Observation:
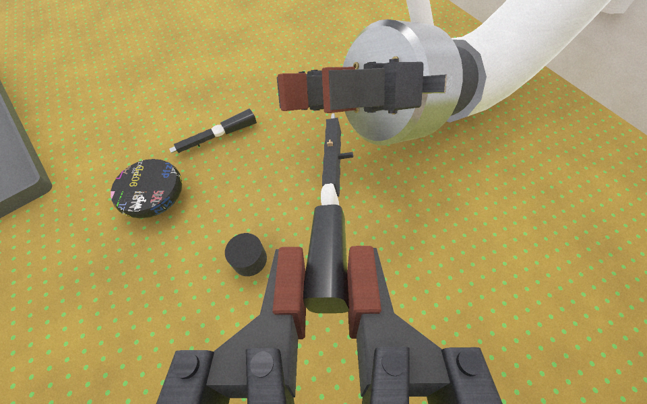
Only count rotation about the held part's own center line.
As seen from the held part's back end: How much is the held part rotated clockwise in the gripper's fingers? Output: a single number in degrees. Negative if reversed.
-12

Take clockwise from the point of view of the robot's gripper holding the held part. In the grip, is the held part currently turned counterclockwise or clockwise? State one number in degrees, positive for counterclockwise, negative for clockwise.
+12

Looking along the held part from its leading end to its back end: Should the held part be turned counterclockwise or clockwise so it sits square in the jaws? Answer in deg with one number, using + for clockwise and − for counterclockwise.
-12

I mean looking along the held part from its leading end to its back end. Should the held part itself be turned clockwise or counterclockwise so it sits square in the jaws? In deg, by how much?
counterclockwise, 12°
